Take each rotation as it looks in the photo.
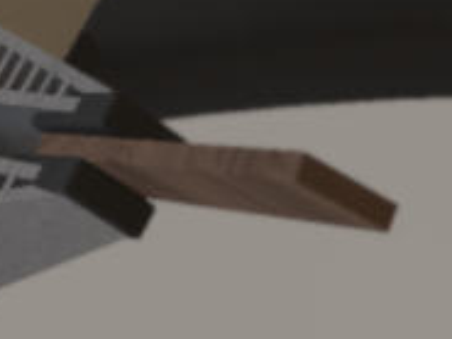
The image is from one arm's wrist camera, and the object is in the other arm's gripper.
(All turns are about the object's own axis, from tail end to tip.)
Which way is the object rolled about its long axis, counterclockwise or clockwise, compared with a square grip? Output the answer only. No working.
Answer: counterclockwise
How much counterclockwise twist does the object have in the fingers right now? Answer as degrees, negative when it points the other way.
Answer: +7.4
